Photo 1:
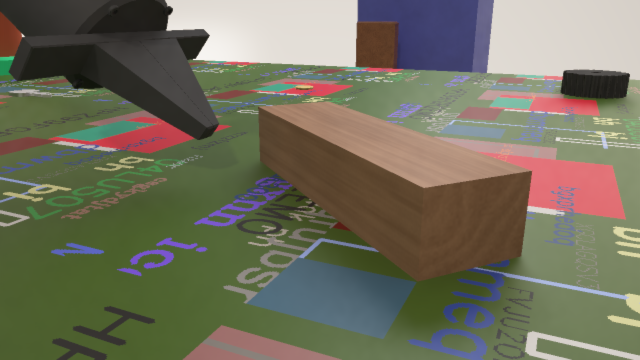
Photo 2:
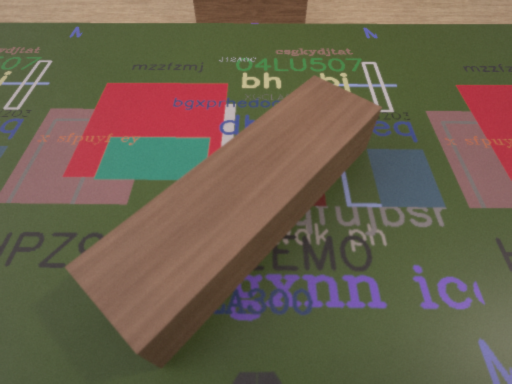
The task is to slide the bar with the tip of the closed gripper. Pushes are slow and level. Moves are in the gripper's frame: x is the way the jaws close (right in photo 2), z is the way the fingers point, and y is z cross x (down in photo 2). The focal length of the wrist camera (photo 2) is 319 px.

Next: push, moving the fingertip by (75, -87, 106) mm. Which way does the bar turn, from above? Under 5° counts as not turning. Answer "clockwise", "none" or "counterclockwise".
none

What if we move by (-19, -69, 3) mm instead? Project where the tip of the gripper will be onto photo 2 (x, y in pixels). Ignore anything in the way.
(173, 131)
